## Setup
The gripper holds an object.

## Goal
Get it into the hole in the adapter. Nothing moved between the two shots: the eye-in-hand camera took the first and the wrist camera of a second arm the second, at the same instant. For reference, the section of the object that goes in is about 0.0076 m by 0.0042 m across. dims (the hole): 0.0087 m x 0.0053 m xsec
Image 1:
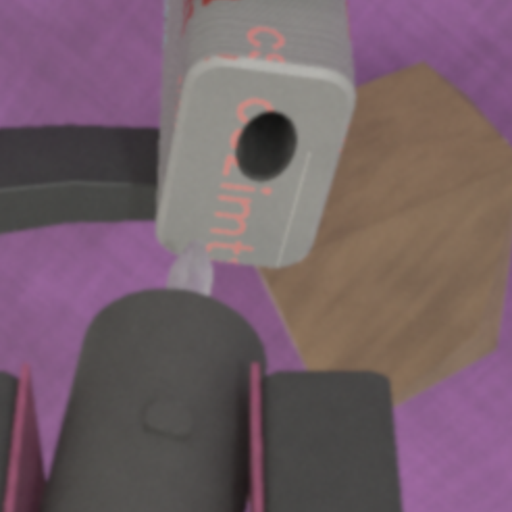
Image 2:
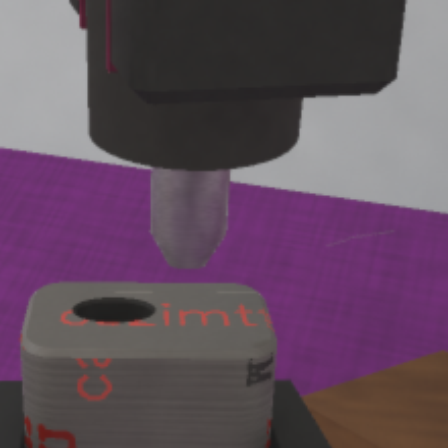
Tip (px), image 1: (195, 252)
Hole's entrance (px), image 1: (266, 146)
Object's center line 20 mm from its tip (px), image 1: (165, 402)
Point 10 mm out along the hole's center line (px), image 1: (268, 215)
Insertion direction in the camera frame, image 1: [0.00, -0.75, 0.66]
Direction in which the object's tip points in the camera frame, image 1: [0.13, -0.73, 0.67]
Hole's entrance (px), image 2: (114, 309)
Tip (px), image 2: (186, 263)
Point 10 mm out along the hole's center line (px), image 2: (113, 227)
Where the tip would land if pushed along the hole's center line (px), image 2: (184, 336)
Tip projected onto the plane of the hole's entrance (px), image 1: (196, 195)
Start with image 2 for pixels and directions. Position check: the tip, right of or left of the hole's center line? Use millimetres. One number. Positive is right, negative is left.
7.8
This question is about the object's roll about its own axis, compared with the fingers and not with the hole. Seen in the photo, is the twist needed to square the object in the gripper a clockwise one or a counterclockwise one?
It's a counterclockwise twist.
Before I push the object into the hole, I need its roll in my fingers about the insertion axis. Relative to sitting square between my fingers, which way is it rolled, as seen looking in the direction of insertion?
Clockwise
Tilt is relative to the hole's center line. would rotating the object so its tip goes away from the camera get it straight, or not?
no
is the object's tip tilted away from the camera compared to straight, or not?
yes
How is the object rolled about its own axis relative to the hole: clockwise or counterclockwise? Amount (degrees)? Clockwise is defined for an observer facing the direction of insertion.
2 degrees clockwise
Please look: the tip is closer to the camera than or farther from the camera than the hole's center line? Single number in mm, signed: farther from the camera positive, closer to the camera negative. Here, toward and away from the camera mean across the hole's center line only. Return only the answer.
-5.8
